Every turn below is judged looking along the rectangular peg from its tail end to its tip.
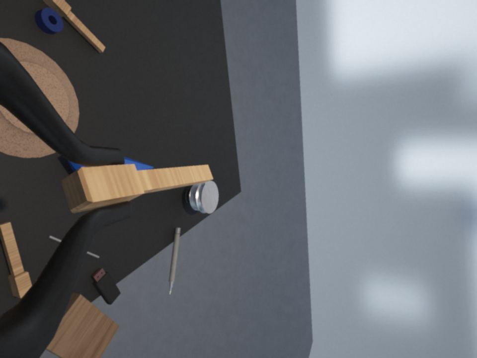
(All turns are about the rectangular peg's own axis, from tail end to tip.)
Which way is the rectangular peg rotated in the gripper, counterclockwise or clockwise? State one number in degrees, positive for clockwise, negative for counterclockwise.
-15.2
